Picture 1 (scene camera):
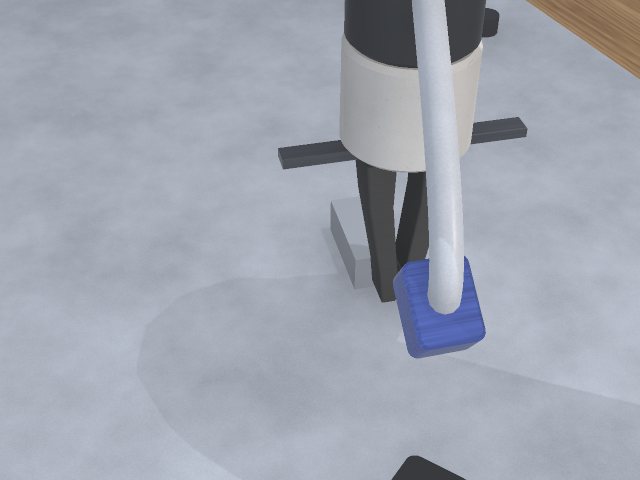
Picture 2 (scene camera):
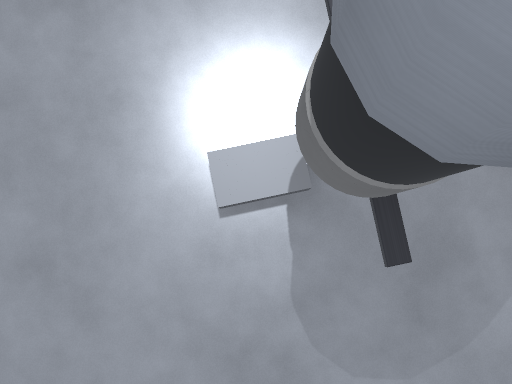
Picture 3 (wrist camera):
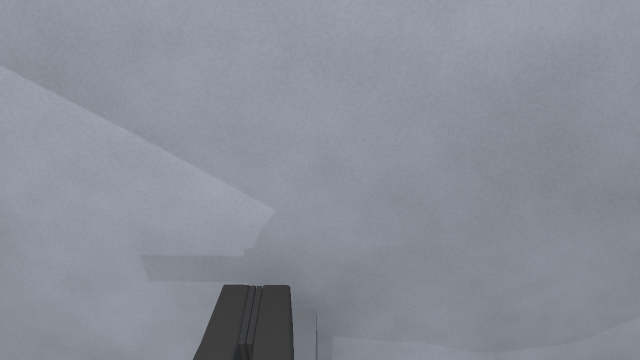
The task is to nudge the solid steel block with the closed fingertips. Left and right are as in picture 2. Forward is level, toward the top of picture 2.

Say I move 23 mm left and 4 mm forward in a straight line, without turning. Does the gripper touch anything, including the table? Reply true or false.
true
